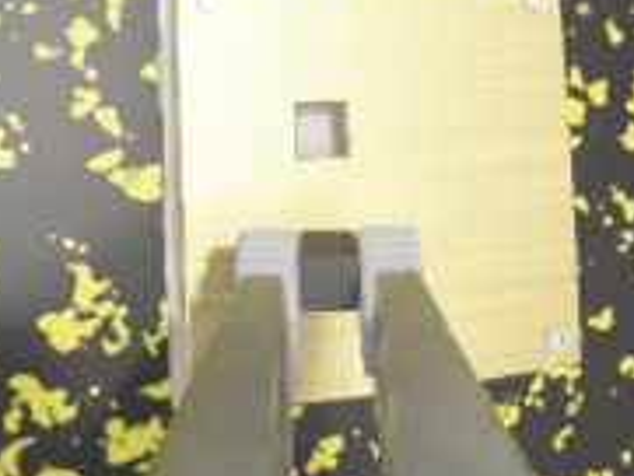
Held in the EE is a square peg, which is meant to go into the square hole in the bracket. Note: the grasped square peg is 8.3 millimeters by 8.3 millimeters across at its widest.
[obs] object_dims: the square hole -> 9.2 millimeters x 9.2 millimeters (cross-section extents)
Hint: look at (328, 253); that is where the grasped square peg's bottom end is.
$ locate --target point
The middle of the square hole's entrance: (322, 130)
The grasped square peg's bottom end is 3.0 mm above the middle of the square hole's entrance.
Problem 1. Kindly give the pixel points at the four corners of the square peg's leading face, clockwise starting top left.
(302, 229), (352, 228), (354, 276), (303, 278)
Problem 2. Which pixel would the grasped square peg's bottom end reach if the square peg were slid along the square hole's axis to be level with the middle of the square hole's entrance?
(322, 252)
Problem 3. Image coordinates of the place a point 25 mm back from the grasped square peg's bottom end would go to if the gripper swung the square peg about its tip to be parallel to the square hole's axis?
(383, 265)
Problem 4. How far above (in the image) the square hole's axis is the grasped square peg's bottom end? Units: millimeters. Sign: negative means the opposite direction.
-21
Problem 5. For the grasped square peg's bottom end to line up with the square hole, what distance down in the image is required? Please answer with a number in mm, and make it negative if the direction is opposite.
-21
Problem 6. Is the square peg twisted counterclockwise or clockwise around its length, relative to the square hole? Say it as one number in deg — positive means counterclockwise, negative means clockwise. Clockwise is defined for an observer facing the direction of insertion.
0
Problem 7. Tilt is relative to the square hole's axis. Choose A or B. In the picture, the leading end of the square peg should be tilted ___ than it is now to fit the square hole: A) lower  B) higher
A
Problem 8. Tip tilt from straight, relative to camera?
18° away from the camera.
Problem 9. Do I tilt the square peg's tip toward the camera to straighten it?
Yes.
